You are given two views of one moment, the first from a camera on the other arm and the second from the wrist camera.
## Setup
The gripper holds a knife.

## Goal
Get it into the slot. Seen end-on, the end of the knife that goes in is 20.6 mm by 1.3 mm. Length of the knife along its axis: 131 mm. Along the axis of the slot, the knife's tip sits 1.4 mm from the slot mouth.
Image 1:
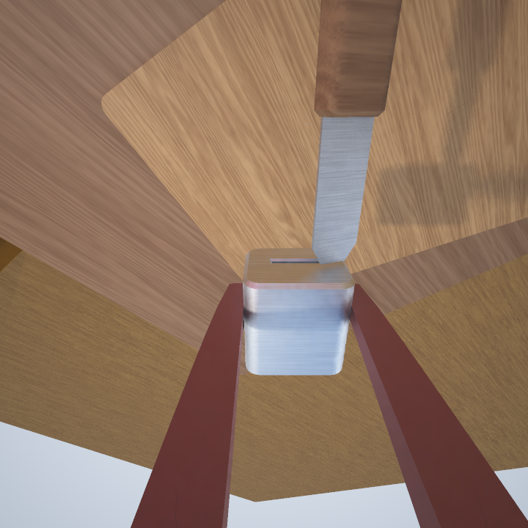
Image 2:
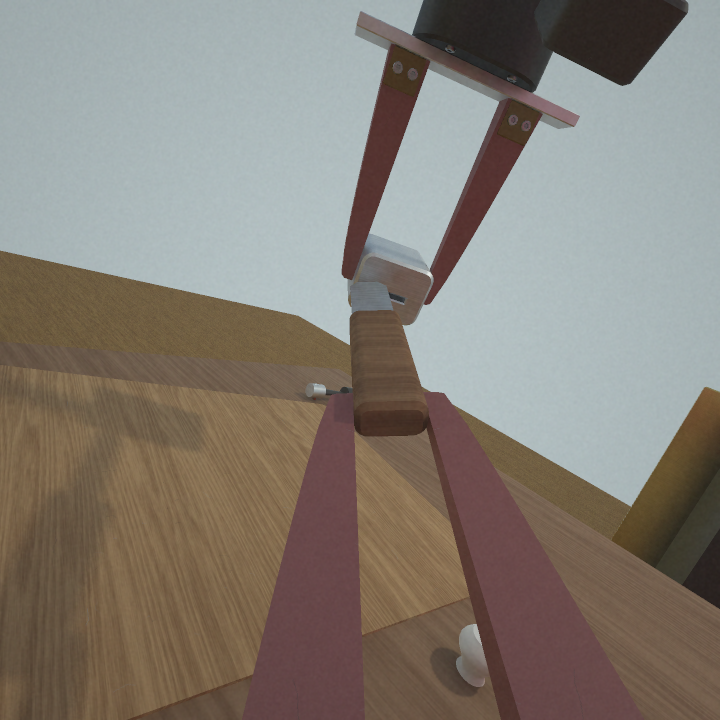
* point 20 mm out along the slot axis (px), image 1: [299, 217]
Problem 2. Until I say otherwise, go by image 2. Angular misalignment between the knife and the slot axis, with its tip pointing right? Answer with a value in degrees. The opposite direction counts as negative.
-1
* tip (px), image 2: [367, 282]
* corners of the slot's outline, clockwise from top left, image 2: [371, 287], [405, 299], [403, 303], [369, 292]
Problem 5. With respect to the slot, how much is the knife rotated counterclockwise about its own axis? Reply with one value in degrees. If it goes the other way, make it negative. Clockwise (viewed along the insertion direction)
20
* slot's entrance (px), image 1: [297, 260]
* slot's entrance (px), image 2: [387, 295]
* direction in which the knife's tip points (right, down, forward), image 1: [0.00, 0.89, 0.45]
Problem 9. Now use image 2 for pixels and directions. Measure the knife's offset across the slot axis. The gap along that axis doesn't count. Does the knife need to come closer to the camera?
No.
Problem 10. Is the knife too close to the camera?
Yes.
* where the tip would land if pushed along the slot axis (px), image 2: [367, 281]
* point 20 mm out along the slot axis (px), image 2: [391, 308]
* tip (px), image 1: [332, 262]
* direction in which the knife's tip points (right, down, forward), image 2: [-0.04, -0.50, 0.87]
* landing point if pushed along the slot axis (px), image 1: [332, 265]
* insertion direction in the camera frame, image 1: [0.00, 0.90, 0.44]
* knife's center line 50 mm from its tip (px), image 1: [346, 135]
